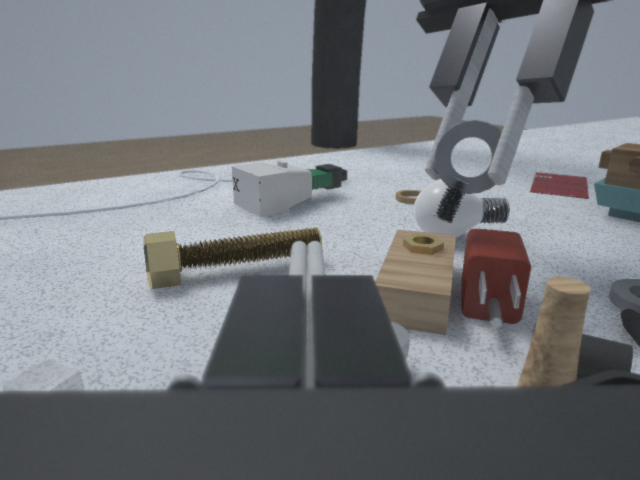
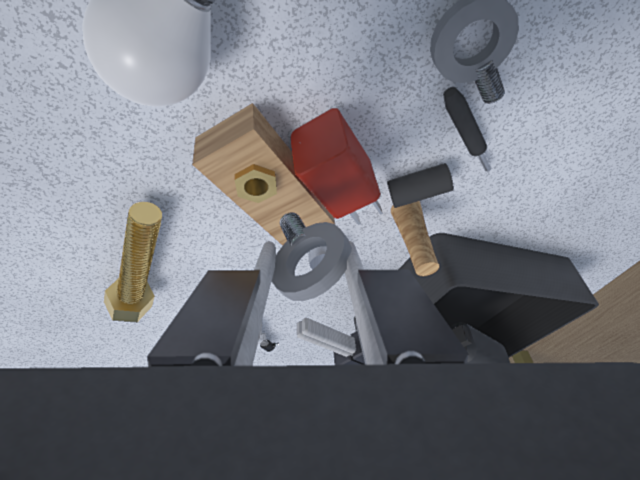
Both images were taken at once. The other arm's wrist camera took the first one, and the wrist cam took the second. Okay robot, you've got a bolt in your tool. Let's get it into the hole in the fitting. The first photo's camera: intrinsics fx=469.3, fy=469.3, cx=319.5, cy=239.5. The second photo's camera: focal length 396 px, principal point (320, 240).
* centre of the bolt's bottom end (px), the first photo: (442, 219)
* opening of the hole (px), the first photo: (423, 240)
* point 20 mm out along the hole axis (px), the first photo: (426, 202)
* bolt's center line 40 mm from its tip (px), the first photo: (480, 138)
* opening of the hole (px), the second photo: (256, 187)
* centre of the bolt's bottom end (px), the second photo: (290, 221)
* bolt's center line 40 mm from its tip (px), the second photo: (317, 274)
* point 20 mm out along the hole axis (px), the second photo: (257, 220)
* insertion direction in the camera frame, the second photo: [-0.13, -0.77, 0.62]
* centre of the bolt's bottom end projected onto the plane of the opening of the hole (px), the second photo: (287, 195)
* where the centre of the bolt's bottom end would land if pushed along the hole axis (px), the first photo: (439, 251)
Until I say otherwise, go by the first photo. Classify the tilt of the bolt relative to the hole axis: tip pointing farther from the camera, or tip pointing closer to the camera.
closer
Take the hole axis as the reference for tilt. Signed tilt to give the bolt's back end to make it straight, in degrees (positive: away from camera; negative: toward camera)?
-10°
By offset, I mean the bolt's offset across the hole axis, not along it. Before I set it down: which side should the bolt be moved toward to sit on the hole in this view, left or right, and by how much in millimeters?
Left, 8.0 millimeters
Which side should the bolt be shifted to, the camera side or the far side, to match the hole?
The far side, 13.0 mm.
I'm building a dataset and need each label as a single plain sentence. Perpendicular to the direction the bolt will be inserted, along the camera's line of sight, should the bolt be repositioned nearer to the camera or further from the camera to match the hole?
It should be repositioned further from the camera.
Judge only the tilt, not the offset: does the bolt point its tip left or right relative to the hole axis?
left
